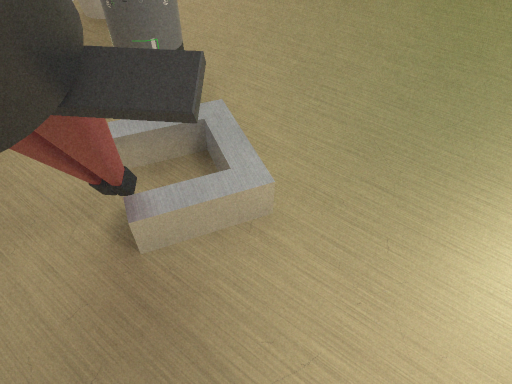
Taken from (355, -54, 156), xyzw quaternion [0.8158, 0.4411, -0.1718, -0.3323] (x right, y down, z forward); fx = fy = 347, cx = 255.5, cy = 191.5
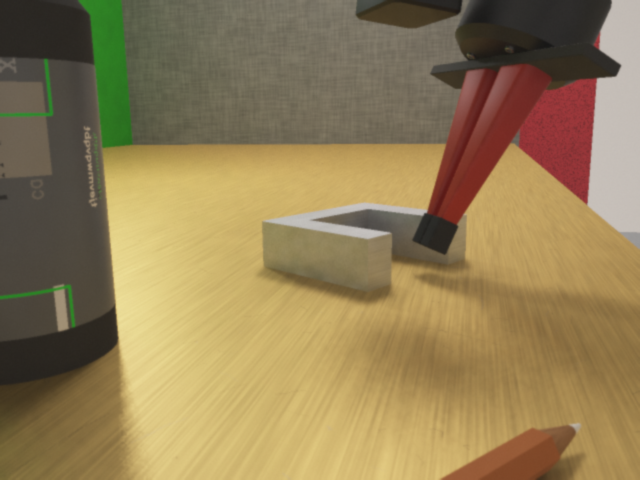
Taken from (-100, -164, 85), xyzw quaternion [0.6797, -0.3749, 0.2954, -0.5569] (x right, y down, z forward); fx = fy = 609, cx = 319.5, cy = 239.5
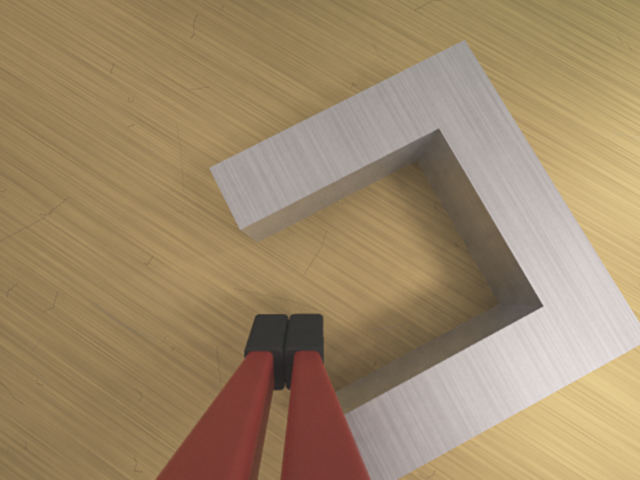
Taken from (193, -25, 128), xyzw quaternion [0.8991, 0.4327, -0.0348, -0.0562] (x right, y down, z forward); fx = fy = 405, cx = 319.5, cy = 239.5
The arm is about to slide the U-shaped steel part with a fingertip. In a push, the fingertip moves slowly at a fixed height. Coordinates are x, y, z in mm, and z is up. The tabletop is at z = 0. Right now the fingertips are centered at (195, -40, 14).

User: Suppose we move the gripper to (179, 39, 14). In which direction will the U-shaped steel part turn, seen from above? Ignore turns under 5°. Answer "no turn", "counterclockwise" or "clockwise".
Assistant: clockwise
